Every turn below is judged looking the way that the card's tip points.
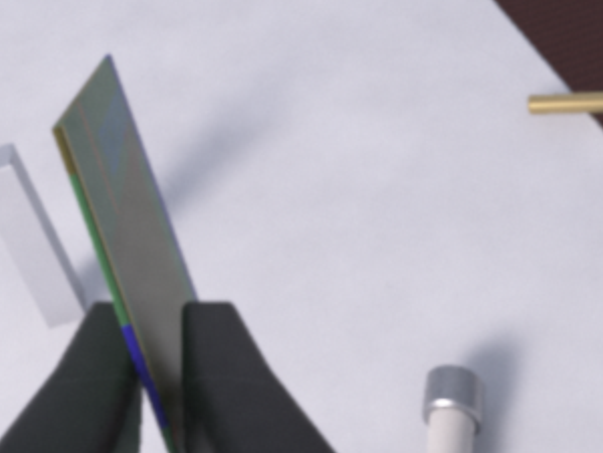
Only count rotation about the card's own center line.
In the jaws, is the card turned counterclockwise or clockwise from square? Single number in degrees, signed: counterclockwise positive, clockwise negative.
20

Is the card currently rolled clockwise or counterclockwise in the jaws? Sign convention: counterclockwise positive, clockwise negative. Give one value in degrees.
20

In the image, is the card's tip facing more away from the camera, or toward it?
away
